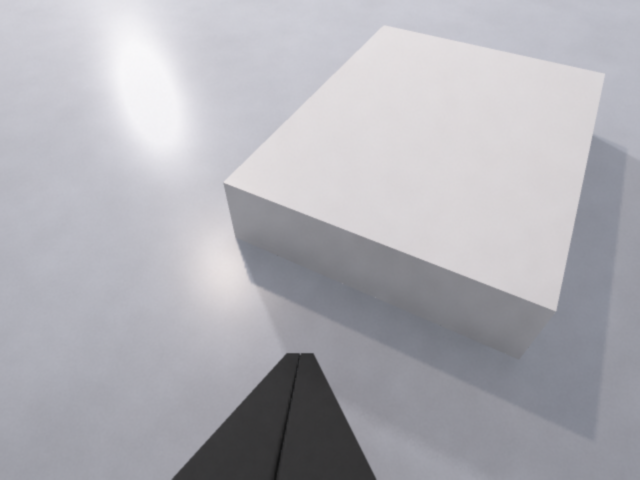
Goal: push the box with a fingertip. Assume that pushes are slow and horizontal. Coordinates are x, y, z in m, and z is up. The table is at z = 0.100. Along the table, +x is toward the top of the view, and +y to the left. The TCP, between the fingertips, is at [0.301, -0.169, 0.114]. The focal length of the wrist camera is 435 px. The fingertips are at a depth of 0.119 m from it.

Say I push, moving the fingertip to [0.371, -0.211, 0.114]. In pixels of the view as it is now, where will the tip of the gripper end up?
[416, 198]

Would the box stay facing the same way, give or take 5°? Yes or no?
Yes

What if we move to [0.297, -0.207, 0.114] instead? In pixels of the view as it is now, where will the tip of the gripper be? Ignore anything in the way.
[440, 389]

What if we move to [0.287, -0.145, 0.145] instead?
[171, 376]
